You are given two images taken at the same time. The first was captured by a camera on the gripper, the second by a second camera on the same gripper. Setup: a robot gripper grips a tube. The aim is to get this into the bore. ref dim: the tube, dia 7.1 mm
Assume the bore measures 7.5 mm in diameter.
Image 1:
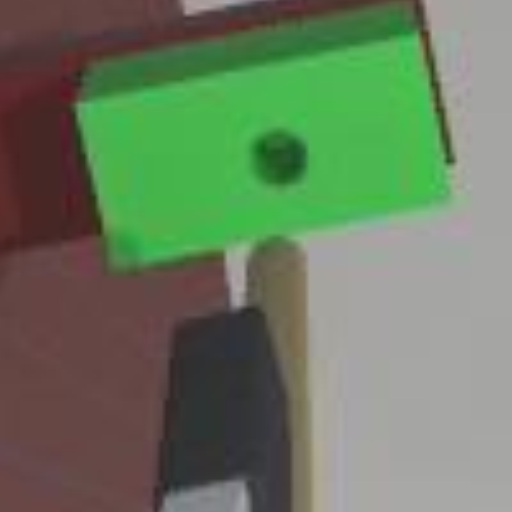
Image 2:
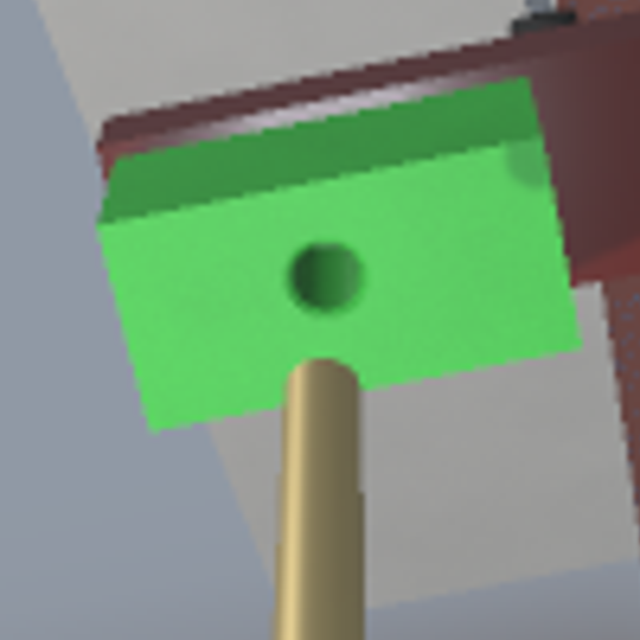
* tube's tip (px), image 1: (276, 265)
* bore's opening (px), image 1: (277, 160)
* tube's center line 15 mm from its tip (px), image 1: (276, 302)
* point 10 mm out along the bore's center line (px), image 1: (277, 183)
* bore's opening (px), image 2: (326, 278)
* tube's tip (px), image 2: (322, 392)
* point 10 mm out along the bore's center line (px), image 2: (325, 313)
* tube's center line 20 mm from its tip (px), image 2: (320, 506)
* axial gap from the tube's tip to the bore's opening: 35 mm
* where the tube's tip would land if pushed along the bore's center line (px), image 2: (325, 259)
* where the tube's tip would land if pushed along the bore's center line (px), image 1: (277, 176)

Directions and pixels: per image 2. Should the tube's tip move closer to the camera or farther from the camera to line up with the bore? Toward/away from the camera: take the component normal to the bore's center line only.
farther

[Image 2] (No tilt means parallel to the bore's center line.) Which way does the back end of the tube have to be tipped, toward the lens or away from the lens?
Toward the lens

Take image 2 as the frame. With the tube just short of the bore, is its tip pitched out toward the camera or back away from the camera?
Out toward the camera

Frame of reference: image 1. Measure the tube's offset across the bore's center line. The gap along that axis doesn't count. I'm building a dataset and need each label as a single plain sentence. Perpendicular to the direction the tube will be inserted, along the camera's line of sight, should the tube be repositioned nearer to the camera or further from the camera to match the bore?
It should be repositioned nearer to the camera.

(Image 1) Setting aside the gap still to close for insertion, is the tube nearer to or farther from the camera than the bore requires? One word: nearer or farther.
farther
